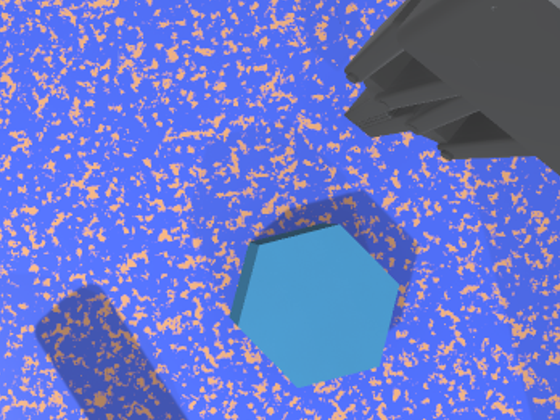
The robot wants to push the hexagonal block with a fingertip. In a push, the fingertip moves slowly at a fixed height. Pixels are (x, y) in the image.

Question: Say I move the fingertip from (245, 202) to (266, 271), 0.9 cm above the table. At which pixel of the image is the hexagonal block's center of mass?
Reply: (311, 301)

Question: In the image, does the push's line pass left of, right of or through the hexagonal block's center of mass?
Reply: Left of it

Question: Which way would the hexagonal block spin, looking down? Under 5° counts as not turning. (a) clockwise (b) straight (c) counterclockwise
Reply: c
